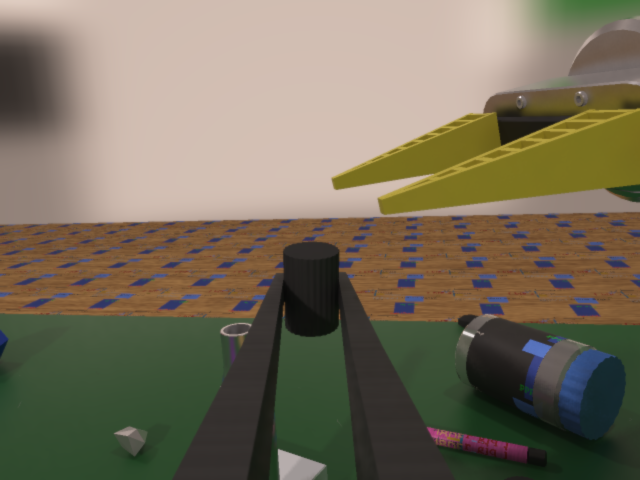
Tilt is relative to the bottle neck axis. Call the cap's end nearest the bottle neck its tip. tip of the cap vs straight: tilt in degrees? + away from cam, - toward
+6°
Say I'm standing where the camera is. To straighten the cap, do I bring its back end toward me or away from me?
Away
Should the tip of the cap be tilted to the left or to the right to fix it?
The tip should be tilted to the right.
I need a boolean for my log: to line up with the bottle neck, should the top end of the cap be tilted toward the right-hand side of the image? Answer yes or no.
no
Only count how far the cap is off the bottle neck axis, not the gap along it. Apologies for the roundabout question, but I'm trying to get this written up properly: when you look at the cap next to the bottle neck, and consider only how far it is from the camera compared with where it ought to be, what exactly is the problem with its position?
It's too close to the camera
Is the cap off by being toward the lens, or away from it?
Toward the lens, 14.3 mm.
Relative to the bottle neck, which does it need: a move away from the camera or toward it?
away
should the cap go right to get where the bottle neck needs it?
no
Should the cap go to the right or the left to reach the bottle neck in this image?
The left
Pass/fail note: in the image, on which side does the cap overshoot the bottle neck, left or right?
Right
